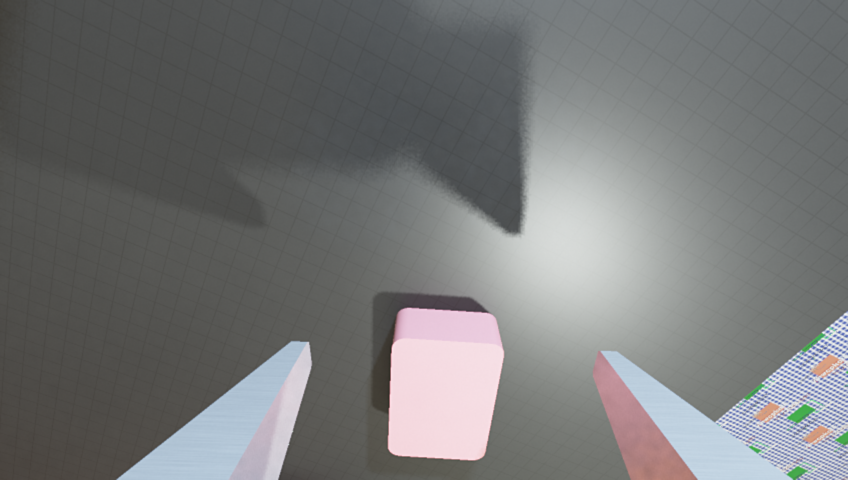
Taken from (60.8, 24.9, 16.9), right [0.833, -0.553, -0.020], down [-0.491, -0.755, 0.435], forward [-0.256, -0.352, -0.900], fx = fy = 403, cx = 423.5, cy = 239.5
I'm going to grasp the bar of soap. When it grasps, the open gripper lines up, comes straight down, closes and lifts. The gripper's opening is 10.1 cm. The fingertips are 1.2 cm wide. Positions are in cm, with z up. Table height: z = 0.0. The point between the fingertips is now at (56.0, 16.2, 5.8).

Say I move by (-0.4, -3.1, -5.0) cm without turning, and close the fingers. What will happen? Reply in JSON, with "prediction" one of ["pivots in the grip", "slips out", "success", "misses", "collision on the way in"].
{"prediction": "success"}

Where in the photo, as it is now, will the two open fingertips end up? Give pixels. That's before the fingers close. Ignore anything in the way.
(371, 328) and (575, 334)

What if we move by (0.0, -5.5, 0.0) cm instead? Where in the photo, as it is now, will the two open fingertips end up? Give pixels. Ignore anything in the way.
(399, 442) and (650, 450)

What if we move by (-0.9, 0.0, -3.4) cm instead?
(315, 308) and (547, 315)

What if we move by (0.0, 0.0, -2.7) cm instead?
(328, 307) and (571, 315)

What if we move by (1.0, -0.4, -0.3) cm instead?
(340, 344) and (623, 352)
